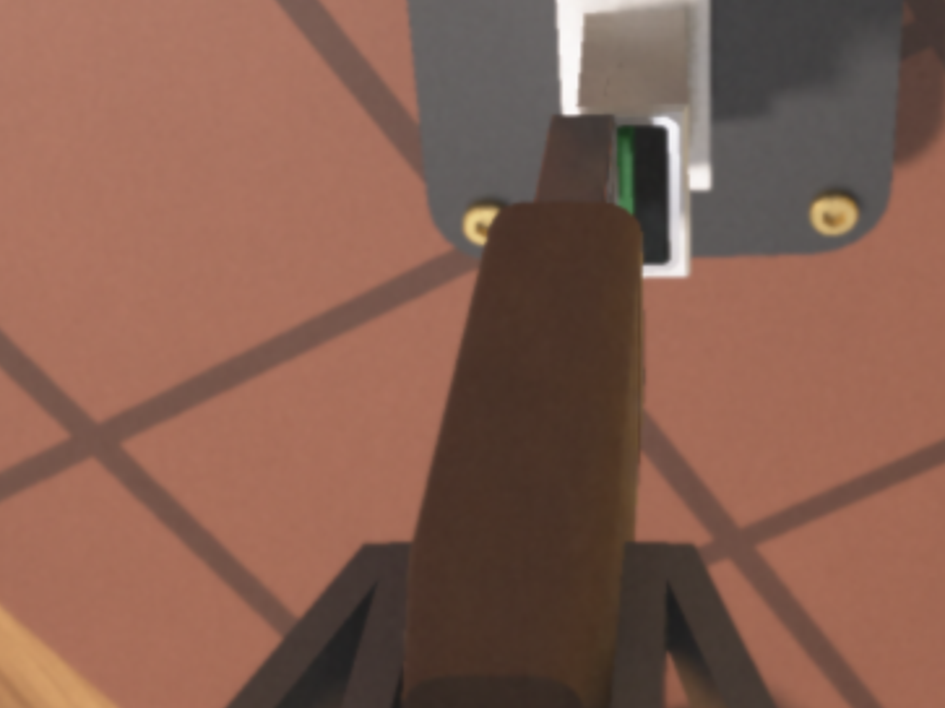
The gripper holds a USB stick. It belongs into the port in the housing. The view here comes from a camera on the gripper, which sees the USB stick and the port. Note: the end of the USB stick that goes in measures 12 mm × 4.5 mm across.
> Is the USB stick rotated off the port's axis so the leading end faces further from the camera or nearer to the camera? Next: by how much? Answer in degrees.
2 degrees further
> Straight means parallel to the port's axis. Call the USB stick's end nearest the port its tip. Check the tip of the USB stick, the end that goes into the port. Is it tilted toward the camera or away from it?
Away from it
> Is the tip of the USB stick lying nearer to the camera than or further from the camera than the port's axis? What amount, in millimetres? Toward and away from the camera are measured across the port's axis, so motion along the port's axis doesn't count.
3 mm nearer
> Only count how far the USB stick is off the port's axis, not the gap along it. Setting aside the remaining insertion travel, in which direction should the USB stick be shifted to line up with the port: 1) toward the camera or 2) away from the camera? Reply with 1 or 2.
2
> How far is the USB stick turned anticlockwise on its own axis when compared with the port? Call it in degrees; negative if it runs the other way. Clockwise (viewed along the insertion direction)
0
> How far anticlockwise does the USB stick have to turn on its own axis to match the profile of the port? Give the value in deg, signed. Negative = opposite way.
0
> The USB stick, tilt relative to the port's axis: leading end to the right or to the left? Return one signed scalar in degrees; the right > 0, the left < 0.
+3
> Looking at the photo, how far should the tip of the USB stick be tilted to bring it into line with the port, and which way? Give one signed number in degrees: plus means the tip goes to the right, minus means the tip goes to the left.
-3°
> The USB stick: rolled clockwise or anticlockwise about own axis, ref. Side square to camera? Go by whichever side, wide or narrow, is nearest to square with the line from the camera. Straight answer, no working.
anticlockwise
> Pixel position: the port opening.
(634, 197)
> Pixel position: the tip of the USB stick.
(586, 185)
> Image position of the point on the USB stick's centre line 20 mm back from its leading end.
(555, 400)
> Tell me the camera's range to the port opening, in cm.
10.4 cm
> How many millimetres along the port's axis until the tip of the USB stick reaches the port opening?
3 mm
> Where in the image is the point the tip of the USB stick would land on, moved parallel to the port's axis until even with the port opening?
(587, 162)
